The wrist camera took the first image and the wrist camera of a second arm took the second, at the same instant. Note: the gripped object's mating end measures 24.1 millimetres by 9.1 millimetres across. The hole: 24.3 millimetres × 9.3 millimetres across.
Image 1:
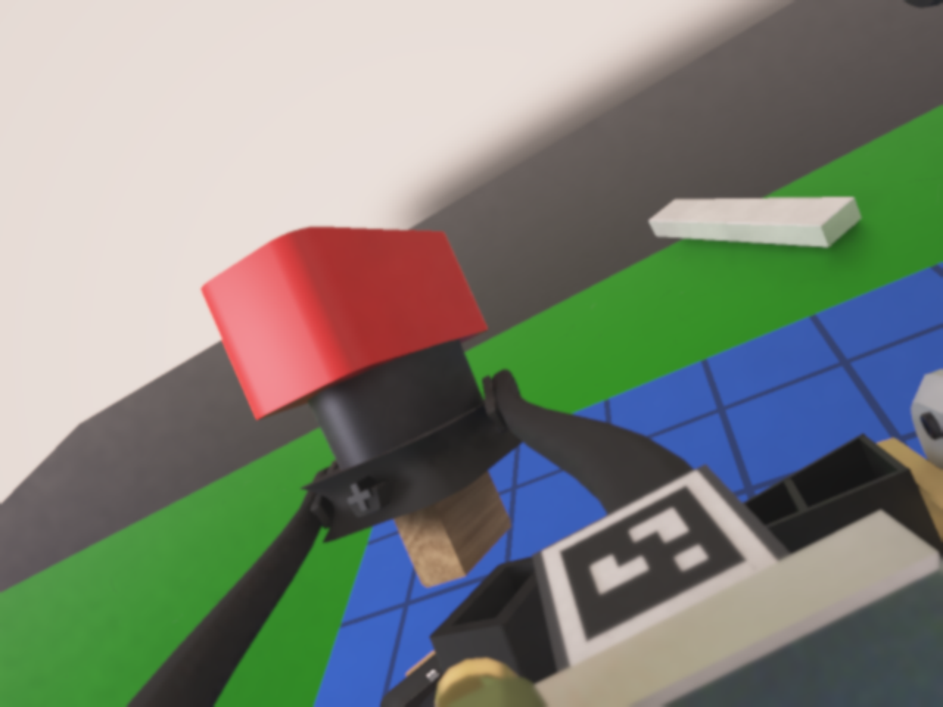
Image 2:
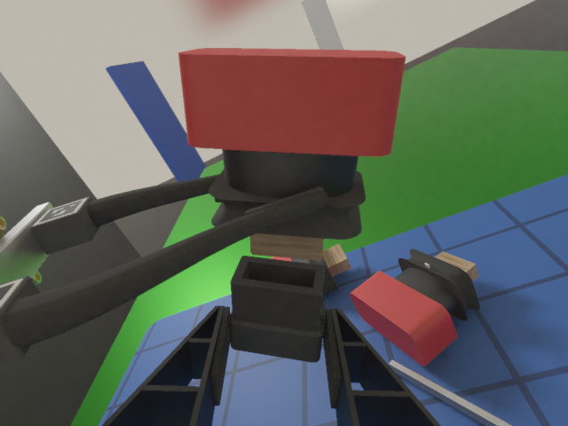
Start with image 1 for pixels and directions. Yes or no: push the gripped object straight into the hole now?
No. Tilt the gripped object's rear end 2.7 deg right, pivoting on its tip. Turn it 2.6 deg clockwise, as seen from its rear end. Move the gripped object 2.9 mm right and 4.1 mm toward the camera. Then guide it straight in.
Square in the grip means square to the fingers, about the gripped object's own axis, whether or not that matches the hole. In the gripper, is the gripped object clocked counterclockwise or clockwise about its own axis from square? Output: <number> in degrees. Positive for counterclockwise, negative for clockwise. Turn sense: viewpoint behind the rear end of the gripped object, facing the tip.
-19.4
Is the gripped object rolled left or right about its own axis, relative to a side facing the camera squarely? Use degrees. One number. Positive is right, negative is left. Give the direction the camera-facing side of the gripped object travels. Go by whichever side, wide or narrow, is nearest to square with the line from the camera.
-31.5
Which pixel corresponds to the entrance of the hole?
[501, 589]
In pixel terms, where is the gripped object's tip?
[471, 555]
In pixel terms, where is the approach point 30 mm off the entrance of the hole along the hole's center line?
[442, 439]
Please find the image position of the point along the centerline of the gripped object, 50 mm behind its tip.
[366, 318]
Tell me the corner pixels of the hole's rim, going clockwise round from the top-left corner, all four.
[505, 567], [545, 558], [495, 617], [450, 626]
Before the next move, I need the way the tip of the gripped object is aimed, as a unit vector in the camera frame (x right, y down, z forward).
[0.41, 0.91, -0.03]
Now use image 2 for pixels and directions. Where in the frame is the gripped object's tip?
[287, 250]
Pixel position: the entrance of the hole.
[279, 274]
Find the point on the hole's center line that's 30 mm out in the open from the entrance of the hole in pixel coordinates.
[280, 197]
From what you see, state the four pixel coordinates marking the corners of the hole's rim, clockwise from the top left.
[248, 261], [315, 270], [313, 288], [241, 278]
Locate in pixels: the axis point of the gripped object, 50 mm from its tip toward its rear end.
[290, 101]
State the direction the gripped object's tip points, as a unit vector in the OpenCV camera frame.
[-0.01, 0.89, 0.46]
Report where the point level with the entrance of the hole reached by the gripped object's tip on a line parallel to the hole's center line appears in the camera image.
[287, 266]
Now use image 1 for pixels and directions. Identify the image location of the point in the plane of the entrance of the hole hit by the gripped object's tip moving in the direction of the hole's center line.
[484, 589]
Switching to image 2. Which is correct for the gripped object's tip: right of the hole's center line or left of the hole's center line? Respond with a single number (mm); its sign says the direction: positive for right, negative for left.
2.6
